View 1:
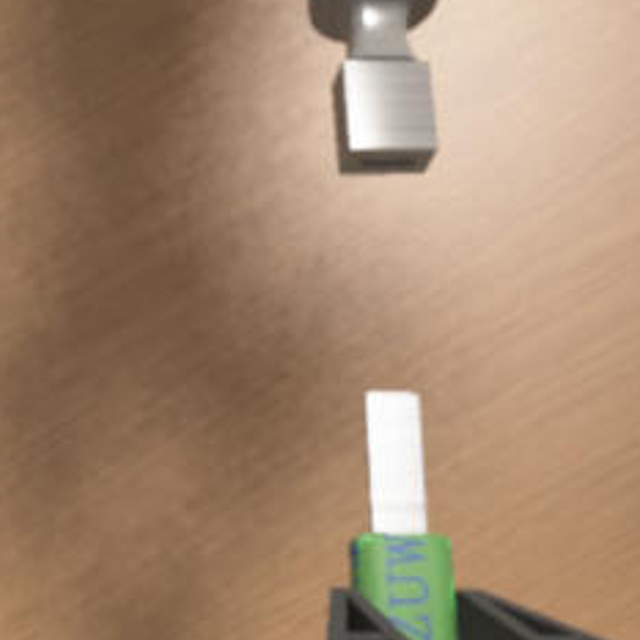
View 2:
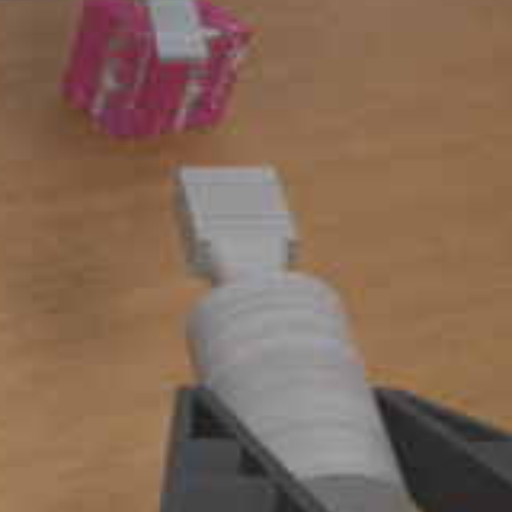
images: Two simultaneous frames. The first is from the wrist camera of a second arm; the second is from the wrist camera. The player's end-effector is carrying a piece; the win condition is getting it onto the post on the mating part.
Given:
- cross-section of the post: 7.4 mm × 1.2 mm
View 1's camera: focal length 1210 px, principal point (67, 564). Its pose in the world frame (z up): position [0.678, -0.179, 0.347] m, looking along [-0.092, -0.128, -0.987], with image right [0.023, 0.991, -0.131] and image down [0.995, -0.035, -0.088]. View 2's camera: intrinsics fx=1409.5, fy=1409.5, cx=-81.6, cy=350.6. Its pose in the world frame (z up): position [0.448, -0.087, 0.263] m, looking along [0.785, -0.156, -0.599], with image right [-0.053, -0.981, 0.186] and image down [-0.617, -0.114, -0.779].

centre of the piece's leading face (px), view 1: (387, 162)
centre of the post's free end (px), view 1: (391, 395)
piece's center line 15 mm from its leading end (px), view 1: (379, 70)
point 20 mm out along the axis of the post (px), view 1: (384, 263)
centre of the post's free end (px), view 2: (184, 59)
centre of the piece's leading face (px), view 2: (222, 185)
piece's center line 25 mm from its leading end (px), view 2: (261, 319)
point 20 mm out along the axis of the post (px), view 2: (204, 141)
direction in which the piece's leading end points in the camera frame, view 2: [-0.04, -0.73, 0.69]
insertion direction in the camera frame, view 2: [-0.01, -0.72, 0.69]
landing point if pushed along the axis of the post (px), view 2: (186, 40)
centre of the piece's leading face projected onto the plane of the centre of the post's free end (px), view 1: (400, 386)
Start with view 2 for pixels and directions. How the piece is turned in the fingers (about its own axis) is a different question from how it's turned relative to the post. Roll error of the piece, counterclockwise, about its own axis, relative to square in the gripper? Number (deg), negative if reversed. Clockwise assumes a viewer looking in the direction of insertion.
0.0
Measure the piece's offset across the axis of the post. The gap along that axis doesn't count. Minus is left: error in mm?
1 mm
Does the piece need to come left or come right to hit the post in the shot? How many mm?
Left, 1 mm
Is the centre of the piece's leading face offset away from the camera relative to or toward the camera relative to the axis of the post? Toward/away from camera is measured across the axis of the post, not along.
toward
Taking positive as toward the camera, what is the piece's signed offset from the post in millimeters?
+3 mm
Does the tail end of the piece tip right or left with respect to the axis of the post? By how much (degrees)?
right, 1.5°
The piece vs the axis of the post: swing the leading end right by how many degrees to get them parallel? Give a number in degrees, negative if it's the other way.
1.5
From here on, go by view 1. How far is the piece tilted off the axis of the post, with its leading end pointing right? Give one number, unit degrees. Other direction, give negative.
1.8
